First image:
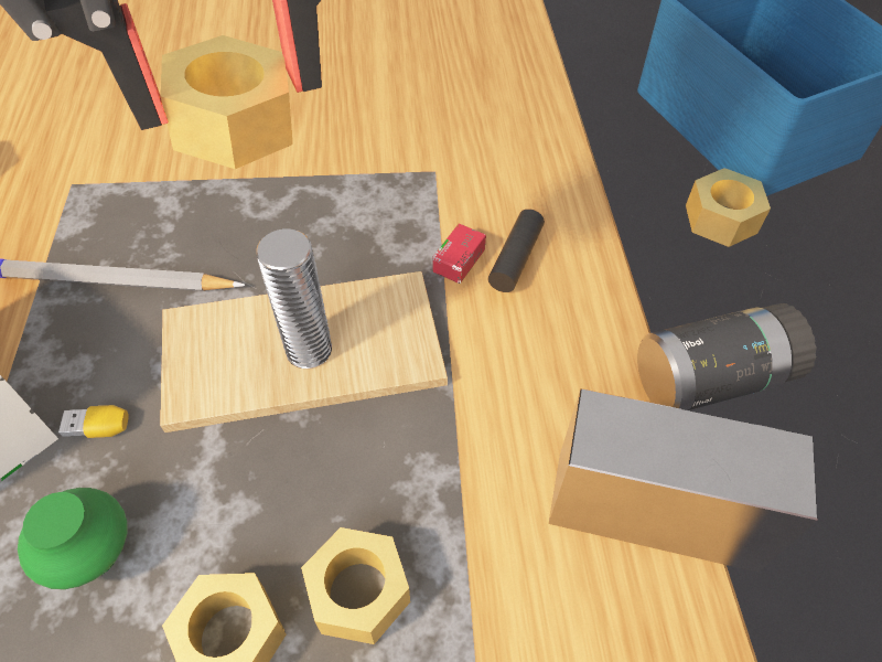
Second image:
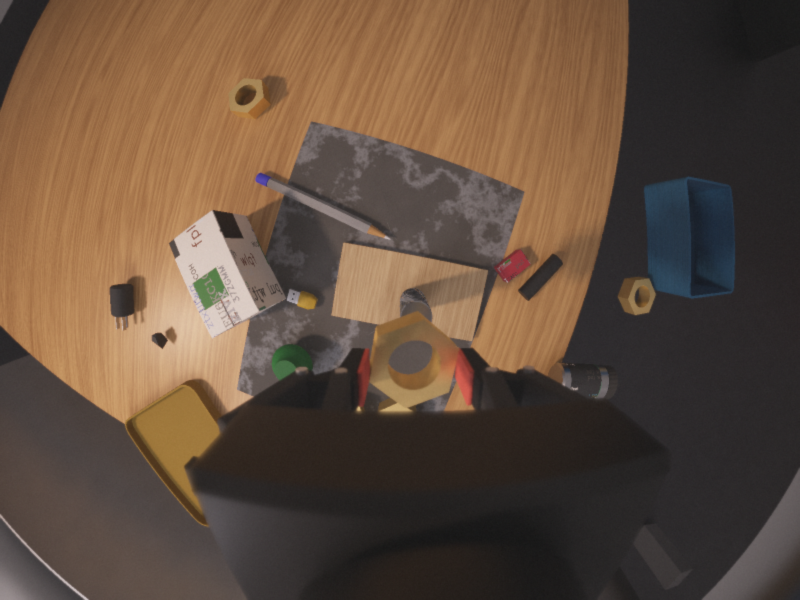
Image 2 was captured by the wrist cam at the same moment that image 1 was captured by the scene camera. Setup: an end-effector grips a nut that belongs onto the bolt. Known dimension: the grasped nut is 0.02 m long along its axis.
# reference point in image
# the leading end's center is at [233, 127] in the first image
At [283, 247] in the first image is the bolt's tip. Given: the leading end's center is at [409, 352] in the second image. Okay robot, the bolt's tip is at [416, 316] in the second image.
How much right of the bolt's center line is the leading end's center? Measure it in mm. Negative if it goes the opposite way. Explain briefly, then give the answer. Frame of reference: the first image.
Leading end at [233, 127], bolt at [283, 247]
Gap along the axis ≈ 67.5 mm
Pushed straight on, it lands at [269, 259]
Its miss has a component of 16.1 px left
Scale that way ≈ 2.43 px/mm
Offset = 16.1 / 2.43 = 6.6 mm
=> -6.6

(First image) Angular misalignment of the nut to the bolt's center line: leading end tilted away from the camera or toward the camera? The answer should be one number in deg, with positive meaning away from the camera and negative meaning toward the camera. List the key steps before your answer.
If it were straight, the nut would be seen about 53° from end-on
It's seen about 54° from end-on
Its rear end leans 54 - 53 = 1° away from the camera, so its leading end points toward the camera
=> -1

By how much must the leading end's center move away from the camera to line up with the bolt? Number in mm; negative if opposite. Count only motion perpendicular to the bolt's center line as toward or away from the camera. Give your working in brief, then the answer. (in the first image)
The first image: leading end at [233, 127], bolt at [283, 247]
The second image: leading end at [409, 352], bolt at [416, 316]
Let g be the gap along the axis, d the offset away from the first image's camera, and s the offset to the right in the first image
s ≈ -6.6 mm
In the first image it looks 43.0 mm out along the axis: 0.69 g + 0.72 d + 0.01 s = 43.0
In the second image it looks 17.0 mm out along the axis: 0.21 g - 0.93 d + 0.29 s = 17.0
Solving: g = 67.7 mm, d = -5.1 mm
=> 5.1

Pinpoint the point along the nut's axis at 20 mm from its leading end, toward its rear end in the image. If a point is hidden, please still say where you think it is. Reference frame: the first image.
[224, 74]

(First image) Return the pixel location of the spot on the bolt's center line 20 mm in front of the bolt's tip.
[274, 213]

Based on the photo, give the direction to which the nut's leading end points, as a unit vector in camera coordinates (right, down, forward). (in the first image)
[-0.10, 0.60, 0.79]

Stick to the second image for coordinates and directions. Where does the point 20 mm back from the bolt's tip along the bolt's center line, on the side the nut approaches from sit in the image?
[417, 323]

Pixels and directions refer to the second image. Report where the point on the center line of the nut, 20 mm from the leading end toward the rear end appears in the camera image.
[414, 365]

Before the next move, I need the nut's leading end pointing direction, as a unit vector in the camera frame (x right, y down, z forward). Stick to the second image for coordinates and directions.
[-0.10, -0.15, 0.98]

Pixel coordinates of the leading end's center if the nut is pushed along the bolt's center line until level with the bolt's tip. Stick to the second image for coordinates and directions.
[406, 322]
